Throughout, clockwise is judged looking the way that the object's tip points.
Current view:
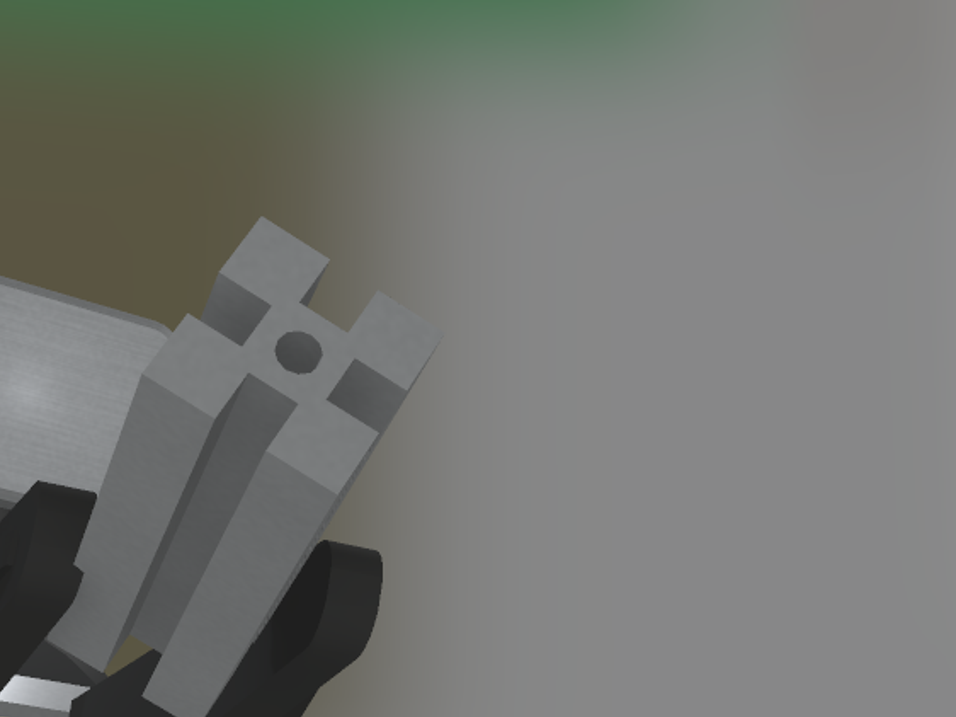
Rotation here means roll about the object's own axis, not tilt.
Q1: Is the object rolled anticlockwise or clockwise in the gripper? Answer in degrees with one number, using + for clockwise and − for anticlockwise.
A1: -24
